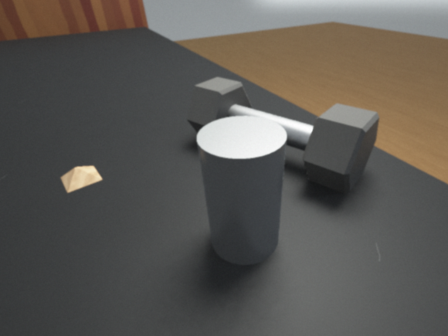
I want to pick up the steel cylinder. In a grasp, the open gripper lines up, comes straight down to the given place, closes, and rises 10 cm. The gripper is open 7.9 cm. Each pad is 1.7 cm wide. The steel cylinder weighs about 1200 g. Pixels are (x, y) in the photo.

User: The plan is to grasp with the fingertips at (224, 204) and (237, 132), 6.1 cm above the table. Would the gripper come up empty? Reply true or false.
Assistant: false
